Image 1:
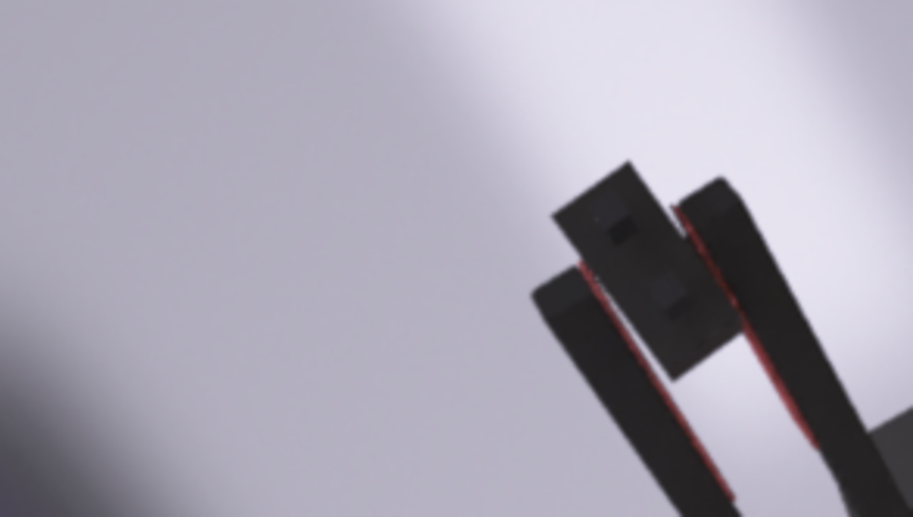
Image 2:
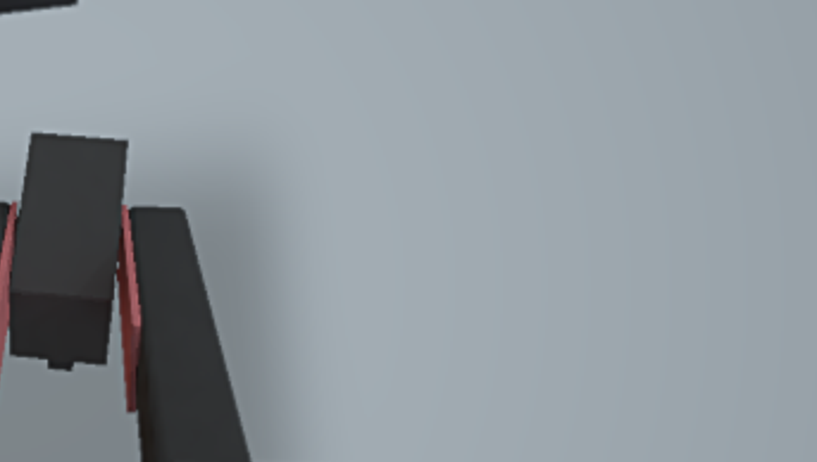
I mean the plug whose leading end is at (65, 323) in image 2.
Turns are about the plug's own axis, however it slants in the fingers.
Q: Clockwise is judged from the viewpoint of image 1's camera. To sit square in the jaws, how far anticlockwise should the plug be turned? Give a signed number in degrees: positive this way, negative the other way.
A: -4

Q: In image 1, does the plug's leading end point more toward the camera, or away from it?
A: toward
